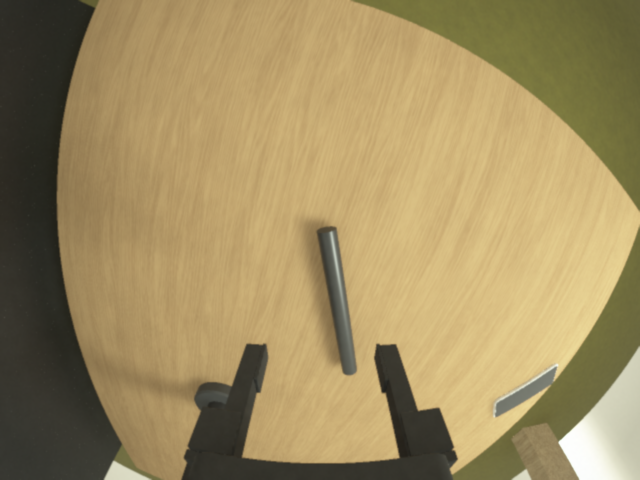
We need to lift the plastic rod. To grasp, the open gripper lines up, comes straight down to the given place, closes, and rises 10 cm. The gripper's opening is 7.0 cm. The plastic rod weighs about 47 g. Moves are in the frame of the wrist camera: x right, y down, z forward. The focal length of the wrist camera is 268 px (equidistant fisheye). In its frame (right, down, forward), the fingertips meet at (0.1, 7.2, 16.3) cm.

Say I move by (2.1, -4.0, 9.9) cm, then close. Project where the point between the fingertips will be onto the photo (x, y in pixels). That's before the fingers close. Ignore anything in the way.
(342, 272)

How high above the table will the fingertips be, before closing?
0.9 cm

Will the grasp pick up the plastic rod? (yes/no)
yes

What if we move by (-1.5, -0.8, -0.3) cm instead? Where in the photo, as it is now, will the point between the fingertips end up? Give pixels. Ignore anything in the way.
(297, 341)

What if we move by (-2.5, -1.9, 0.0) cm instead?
(281, 324)
